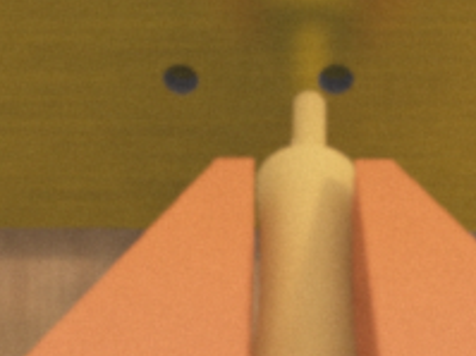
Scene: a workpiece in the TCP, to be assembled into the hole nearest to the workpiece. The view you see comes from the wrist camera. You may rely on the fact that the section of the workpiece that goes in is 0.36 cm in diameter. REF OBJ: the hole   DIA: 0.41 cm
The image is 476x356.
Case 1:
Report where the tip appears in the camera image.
[309, 103]
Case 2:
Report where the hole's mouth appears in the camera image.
[335, 79]
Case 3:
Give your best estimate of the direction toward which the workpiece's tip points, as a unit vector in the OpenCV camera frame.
[0.05, -0.70, 0.71]
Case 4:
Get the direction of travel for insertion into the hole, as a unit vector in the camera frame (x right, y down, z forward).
[0.05, -0.70, 0.71]
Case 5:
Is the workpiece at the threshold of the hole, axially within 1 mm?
yes
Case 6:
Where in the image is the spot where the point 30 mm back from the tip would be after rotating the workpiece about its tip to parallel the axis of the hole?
[305, 289]
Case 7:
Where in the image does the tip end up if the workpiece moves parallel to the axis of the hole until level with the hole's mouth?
[309, 103]
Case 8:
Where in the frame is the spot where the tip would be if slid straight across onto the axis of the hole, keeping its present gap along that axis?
[335, 79]
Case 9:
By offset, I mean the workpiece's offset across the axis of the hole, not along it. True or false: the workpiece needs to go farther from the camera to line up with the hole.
False
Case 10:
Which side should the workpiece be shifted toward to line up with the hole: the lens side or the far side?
the lens side
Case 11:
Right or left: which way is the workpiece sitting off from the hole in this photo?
left
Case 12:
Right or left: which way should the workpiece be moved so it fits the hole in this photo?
right
